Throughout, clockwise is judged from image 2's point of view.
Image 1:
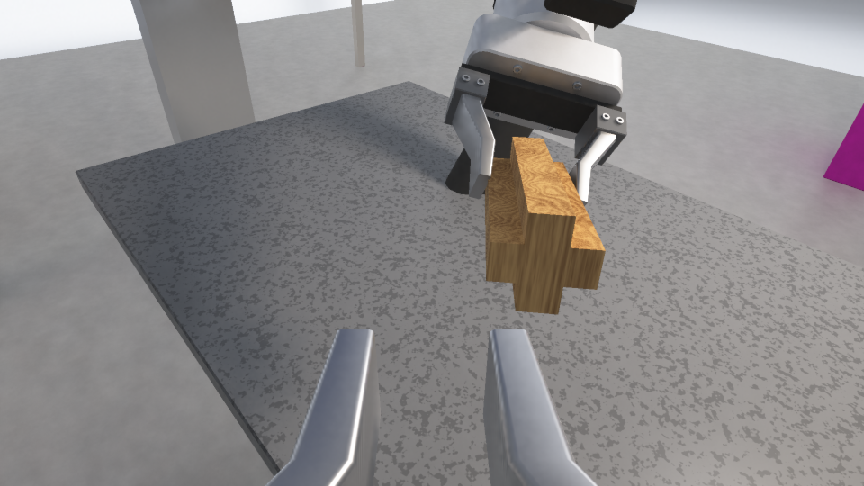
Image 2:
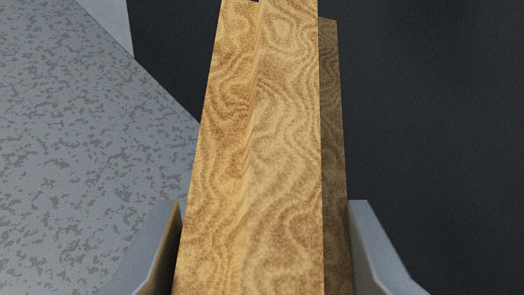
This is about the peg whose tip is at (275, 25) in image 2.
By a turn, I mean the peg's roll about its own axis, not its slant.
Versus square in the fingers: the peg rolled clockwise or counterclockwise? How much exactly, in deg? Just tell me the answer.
Clockwise, 12°
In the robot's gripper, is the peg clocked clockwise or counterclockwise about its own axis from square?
Clockwise
